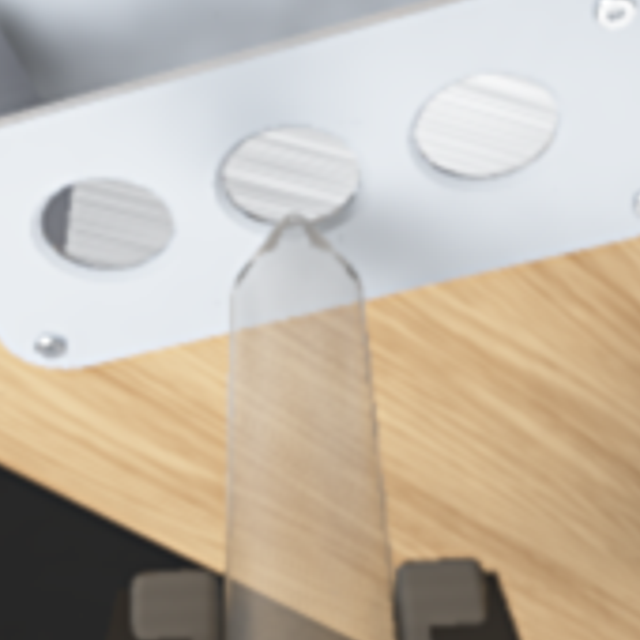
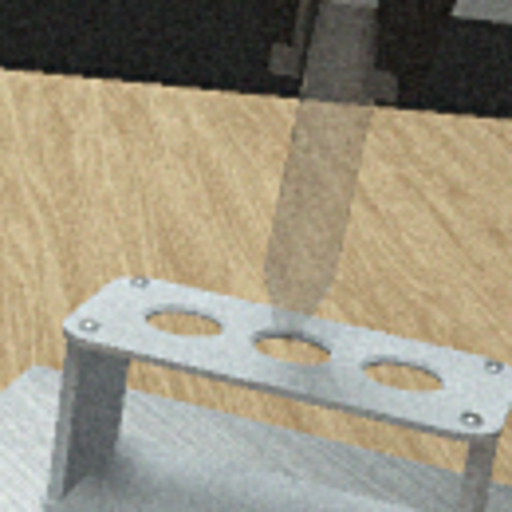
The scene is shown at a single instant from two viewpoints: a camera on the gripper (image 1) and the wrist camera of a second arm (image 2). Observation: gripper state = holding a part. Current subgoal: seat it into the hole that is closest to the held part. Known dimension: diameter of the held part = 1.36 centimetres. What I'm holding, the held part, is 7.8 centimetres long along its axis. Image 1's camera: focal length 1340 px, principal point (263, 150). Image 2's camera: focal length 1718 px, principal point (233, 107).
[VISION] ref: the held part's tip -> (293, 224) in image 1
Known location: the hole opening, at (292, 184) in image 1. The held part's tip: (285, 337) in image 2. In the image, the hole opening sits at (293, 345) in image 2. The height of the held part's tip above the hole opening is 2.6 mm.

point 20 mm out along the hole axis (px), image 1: (301, 326)
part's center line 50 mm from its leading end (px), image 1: (310, 612)
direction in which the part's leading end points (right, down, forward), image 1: [-0.01, -0.57, 0.82]
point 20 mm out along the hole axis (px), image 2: (308, 247)
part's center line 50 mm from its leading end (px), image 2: (341, 79)
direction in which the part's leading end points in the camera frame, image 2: [-0.21, 0.97, 0.10]
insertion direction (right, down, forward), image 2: [-0.14, 0.96, 0.23]
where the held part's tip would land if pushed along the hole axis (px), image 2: (283, 350)
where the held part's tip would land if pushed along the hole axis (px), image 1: (292, 207)
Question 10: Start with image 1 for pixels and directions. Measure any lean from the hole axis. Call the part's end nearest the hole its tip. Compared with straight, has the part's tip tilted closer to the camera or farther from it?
Farther from the camera.
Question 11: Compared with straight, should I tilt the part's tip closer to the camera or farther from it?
Closer to the camera.
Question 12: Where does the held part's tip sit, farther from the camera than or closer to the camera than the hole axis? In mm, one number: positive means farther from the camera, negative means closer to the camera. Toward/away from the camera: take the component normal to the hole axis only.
3.6
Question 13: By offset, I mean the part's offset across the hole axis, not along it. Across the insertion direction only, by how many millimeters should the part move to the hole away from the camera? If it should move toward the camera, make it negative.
-3.6 mm
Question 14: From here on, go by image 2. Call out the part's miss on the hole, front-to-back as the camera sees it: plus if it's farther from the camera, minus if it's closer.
-3.2 mm
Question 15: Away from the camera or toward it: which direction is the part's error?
Toward the camera.
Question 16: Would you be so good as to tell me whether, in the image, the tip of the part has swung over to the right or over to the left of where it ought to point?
It has swung 3.2° over to the left.
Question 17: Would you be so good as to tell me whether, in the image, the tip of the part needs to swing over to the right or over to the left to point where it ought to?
It needs to swing 3.2° over to the right.
